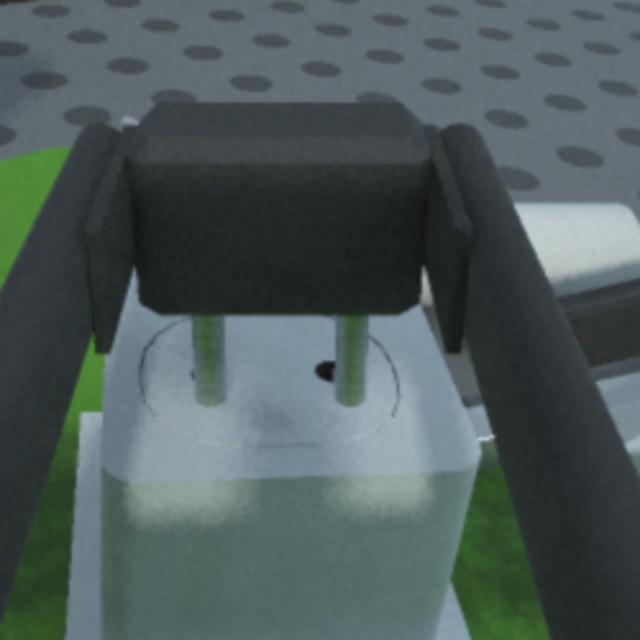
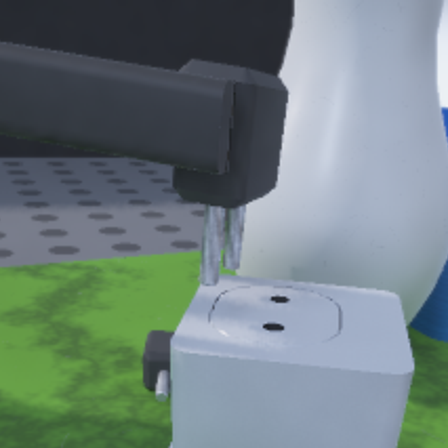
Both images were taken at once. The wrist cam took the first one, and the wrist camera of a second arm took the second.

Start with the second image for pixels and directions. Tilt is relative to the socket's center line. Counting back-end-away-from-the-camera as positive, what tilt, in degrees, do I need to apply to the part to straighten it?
-4 degrees
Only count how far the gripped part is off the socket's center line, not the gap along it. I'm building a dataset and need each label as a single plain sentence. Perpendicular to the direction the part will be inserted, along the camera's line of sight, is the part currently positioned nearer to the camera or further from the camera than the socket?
It is positioned further from the camera.
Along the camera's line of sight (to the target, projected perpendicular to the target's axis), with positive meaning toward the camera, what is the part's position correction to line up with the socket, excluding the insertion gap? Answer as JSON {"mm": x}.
{"mm": 2.3}
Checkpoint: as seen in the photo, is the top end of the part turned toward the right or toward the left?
right
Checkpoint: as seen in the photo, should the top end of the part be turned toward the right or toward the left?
left
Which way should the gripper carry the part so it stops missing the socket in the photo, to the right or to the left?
It should carry it to the right.
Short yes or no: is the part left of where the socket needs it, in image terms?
Yes
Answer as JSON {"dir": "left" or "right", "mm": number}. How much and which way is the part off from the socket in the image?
{"dir": "left", "mm": 14.2}
